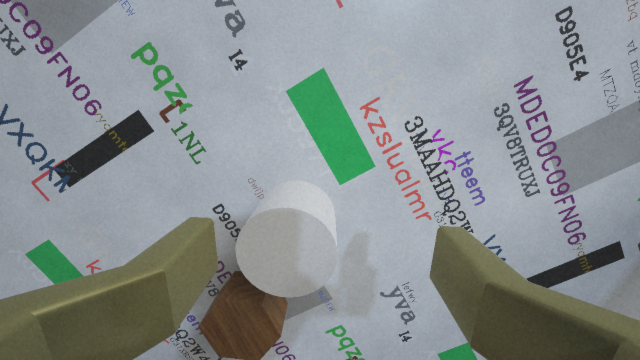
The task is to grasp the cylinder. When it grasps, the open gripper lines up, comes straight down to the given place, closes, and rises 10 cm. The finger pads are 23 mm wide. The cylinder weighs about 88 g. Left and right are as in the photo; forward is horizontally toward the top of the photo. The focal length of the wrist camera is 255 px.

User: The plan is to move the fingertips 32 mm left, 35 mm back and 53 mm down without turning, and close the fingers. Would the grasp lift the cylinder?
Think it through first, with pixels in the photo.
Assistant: Open fingertips: (208, 248) and (339, 254)
Their height above the table: 21 mm
Way in: clear.
The fingers overlap it by 24 mm from their tips.
Width at the pads: 50 mm
Once gripped, the pads press on it about 10° from head-on.
Weight: about 88 g
Center of mass: (292, 233), 14 mm horizontally from the middle of where it's gripped
The pads can hold that.
Answer: Yes

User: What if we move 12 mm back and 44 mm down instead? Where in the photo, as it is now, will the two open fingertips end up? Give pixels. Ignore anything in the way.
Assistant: (251, 223) and (399, 229)

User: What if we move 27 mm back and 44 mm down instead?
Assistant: (253, 246) and (396, 252)

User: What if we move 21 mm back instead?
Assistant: (222, 291) and (426, 300)

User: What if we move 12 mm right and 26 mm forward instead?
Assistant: (241, 181) and (477, 189)
